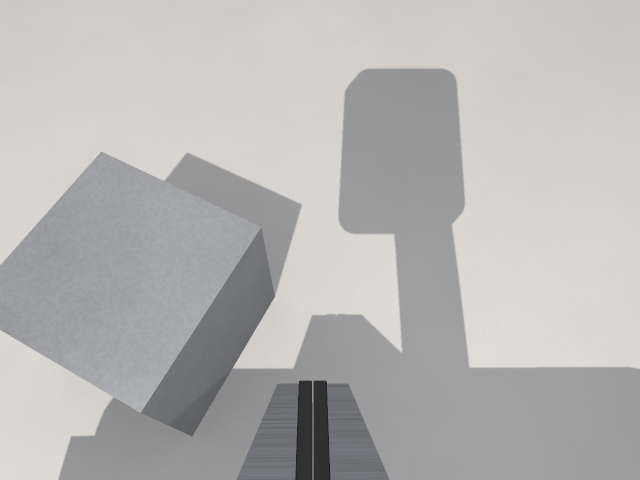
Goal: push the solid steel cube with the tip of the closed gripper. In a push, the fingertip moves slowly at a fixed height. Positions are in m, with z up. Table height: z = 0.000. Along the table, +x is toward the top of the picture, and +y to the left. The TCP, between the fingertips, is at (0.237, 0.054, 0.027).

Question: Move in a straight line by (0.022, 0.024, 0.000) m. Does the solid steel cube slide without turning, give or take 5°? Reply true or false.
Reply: false

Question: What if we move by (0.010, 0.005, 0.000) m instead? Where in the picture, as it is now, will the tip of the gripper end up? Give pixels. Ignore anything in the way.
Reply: (288, 349)

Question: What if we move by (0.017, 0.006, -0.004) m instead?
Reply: (285, 319)

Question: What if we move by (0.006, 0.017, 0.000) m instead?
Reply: (219, 369)

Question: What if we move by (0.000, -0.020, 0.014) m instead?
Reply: (443, 389)
